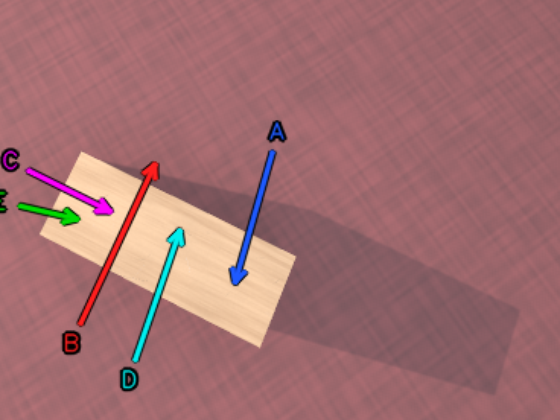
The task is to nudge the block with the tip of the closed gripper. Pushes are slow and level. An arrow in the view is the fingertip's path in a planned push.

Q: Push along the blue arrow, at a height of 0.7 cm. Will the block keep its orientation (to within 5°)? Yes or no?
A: No
